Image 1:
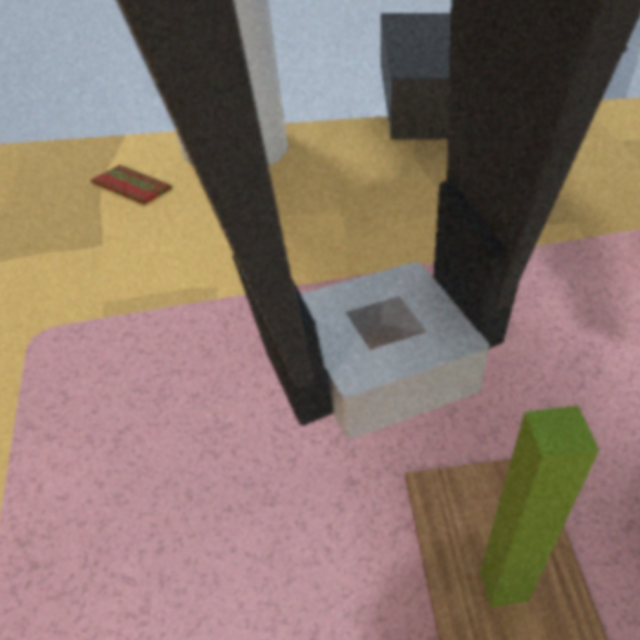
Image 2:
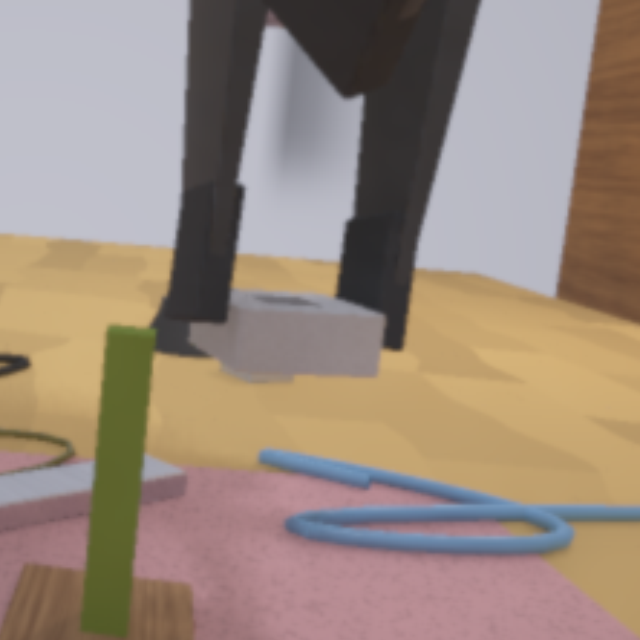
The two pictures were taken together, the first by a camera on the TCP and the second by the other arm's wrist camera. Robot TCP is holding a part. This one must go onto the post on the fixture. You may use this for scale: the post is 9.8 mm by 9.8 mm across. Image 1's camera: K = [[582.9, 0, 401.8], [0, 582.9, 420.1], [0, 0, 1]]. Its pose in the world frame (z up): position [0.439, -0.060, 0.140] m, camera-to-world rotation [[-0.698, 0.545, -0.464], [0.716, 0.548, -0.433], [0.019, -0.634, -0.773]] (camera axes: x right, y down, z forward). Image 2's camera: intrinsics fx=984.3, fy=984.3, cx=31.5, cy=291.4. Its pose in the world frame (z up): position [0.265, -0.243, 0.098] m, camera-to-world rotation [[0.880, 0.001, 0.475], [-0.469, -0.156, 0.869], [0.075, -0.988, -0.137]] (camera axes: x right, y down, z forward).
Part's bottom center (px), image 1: (385, 366)
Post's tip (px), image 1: (561, 430)
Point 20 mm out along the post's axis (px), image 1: (593, 341)
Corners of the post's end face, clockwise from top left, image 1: (524, 411), (578, 404), (599, 449), (542, 457)
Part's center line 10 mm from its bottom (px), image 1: (385, 324)
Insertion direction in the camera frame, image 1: [-0.02, 0.63, 0.77]
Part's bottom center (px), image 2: (278, 358)
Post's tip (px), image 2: (131, 330)
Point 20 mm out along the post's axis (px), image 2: (140, 230)
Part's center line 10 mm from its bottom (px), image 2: (284, 303)
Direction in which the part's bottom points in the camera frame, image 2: [-0.08, 0.99, 0.14]
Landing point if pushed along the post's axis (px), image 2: (277, 361)
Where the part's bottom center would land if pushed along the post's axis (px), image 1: (385, 368)
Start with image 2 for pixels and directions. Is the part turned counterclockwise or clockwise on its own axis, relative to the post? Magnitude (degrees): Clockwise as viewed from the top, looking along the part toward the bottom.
Counterclockwise, 17°
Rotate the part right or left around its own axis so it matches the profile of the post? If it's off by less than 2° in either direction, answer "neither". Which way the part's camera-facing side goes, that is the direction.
Left
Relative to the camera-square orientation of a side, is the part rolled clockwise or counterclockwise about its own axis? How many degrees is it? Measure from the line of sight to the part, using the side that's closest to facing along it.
Counterclockwise, 24°
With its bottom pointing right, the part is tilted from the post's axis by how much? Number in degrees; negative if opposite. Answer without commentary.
0
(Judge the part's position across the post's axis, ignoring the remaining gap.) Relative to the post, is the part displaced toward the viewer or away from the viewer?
Toward the viewer
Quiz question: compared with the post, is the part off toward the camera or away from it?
Toward it
